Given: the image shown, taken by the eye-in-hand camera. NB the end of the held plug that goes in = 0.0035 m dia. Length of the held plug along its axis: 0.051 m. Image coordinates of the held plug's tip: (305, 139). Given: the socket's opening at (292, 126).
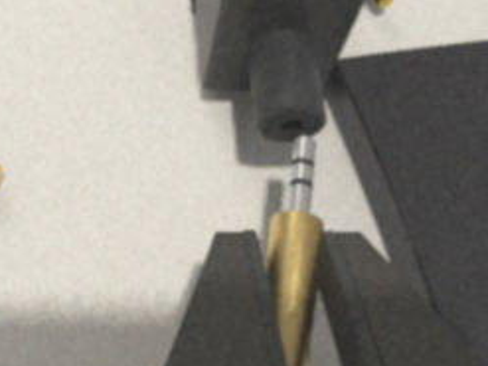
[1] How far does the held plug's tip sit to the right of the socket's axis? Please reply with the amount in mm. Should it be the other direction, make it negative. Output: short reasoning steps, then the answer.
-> Tip at (305, 139), socket at (292, 126)
Gap along the axis ≈ 3.2 mm
Pushed straight in, it lands at (302, 121)
Its miss has a component of 10.9 px right
Scale that way ≈ 6.27 px/mm
Offset = 10.9 / 6.27 = 1.7 mm
So: +1.7
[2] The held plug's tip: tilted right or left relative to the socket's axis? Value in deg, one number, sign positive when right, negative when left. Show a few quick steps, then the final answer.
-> Tip at (305, 139)
30 mm back along its center line: (285, 328)
If it were straight, that would be at (327, 331)
The difference has a component of 41.7 px left
At about 7.18 px/mm, that's 41.7 / 7.18 = 5.8 mm
Its tail end leans asin(5.8 / 30) = 11° that way, so its tip points right
So: +11
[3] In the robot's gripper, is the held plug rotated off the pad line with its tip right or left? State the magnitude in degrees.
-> 12 degrees right
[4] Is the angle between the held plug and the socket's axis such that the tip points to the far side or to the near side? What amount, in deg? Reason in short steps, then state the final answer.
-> If it were straight, the held plug would be seen about 62° from end-on
It's seen about 58° from end-on
Its tail end leans 62 - 58 = 4° to the near side, so its tip points to the far side
So: 4 degrees to the far side
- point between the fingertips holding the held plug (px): (284, 248)
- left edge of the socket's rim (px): (279, 128)
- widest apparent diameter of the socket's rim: 25 px
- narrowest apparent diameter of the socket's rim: 13 px
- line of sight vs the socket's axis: 60 degrees
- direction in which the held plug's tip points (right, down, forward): [0.20, -0.92, 0.35]
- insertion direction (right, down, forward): [0.00, -0.93, 0.35]
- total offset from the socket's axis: 2.0 mm
